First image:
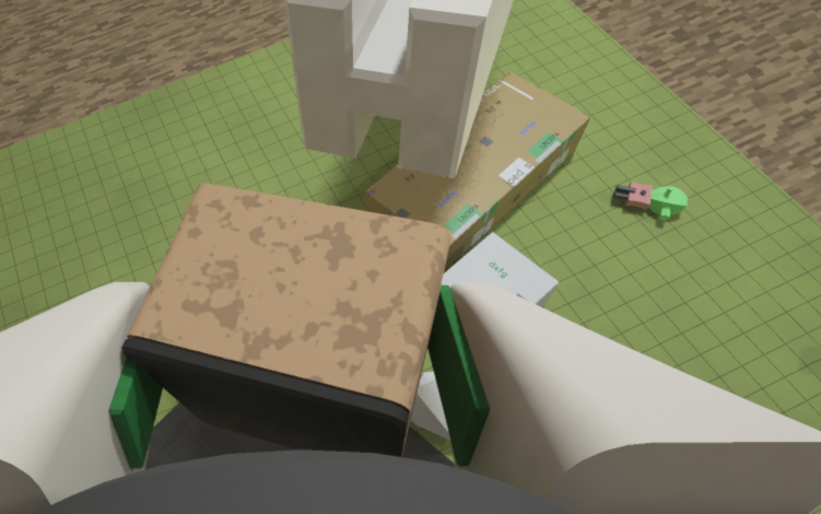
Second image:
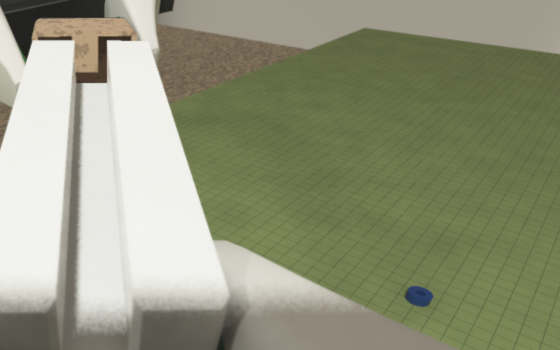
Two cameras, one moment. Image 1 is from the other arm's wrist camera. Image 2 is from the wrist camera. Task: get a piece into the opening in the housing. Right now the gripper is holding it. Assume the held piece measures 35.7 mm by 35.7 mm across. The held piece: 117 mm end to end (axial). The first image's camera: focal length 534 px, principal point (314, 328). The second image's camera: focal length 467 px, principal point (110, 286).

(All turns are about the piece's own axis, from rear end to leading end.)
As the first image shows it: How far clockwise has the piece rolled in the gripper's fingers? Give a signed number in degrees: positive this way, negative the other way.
0.0
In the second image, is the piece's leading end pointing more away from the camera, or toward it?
Away
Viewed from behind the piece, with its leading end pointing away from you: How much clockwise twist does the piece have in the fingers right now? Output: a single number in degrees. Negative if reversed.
0.0
